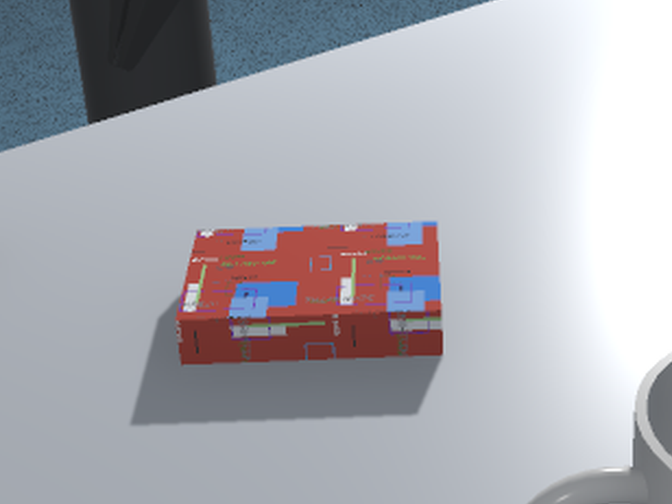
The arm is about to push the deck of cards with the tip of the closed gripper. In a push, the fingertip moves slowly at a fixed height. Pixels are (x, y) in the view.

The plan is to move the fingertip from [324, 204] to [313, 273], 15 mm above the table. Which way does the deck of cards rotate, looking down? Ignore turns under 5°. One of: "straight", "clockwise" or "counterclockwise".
straight
